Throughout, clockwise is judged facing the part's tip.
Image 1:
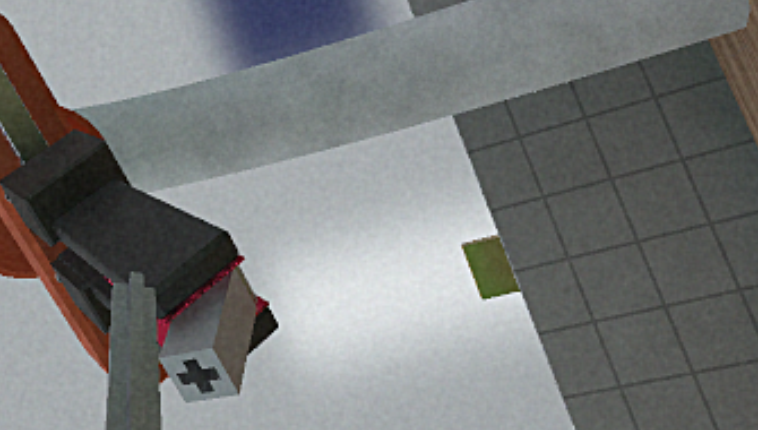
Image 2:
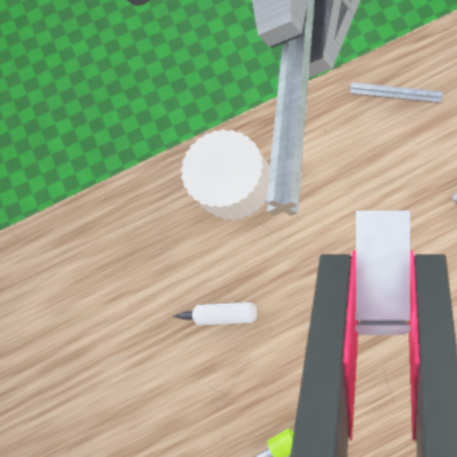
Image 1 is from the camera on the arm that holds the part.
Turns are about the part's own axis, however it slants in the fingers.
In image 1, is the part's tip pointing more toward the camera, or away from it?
Away
